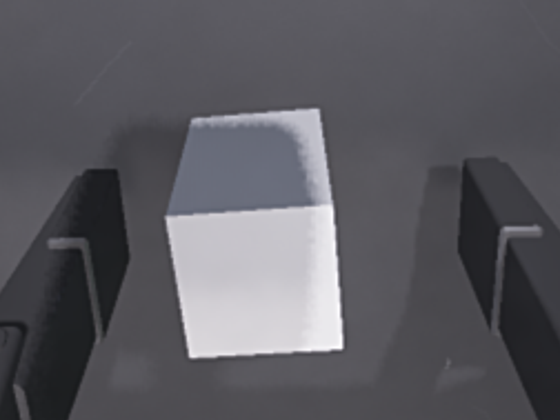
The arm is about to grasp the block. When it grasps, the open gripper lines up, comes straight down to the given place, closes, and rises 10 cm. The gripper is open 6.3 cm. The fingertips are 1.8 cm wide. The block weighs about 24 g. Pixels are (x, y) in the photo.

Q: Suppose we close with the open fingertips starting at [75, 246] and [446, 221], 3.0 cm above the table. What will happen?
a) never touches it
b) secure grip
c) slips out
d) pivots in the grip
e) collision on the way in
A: b
